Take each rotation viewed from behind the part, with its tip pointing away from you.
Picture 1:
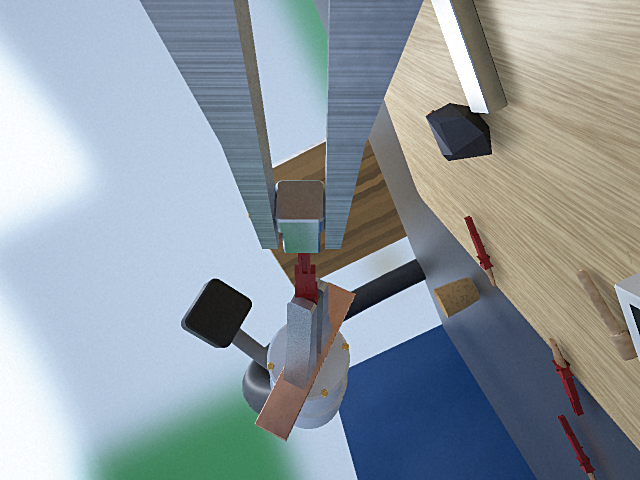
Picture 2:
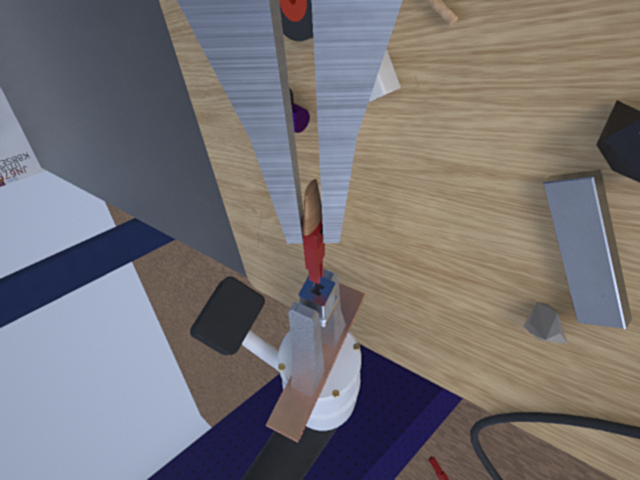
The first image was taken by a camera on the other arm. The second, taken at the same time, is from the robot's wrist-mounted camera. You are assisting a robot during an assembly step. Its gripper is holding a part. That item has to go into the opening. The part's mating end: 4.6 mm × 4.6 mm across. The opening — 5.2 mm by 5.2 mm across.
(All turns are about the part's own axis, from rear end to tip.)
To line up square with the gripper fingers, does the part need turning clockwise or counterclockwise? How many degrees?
26° counterclockwise
